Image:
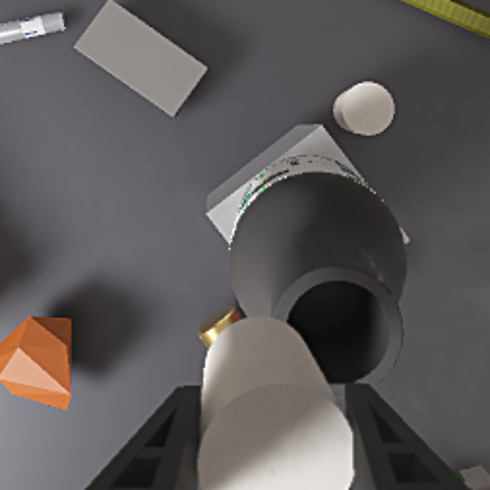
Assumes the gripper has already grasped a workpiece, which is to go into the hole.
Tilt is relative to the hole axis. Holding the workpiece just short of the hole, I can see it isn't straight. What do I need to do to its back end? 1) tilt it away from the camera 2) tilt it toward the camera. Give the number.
2
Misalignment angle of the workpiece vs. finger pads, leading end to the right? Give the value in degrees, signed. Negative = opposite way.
-6
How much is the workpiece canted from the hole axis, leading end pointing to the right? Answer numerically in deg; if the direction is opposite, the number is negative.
-6
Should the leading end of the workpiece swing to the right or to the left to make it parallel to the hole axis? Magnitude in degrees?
right, 6 degrees
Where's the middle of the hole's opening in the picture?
(337, 332)
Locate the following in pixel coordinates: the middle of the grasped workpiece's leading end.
(257, 368)
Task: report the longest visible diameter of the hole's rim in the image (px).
104 px
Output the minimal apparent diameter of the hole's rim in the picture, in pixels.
103 px
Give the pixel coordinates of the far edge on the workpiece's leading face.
(263, 419)
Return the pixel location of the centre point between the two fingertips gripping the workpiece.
(273, 421)
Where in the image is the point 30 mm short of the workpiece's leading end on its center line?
(273, 442)
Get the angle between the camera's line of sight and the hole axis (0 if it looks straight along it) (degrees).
19 degrees
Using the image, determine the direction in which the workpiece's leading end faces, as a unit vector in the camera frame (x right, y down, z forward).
[-0.11, -0.05, 0.99]
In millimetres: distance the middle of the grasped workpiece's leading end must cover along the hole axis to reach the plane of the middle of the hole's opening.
19.4 mm
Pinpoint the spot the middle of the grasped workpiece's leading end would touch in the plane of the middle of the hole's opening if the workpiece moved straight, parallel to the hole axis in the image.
(259, 337)
